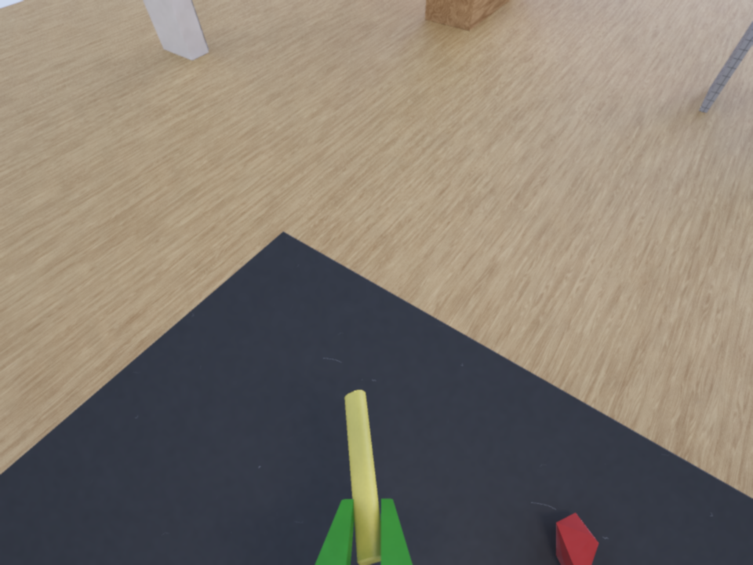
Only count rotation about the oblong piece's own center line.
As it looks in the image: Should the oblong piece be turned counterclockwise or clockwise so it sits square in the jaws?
clockwise
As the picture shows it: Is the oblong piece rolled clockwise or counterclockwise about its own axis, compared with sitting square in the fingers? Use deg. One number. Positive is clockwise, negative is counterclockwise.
-29
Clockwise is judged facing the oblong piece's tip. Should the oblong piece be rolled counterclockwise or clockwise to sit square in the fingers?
counterclockwise
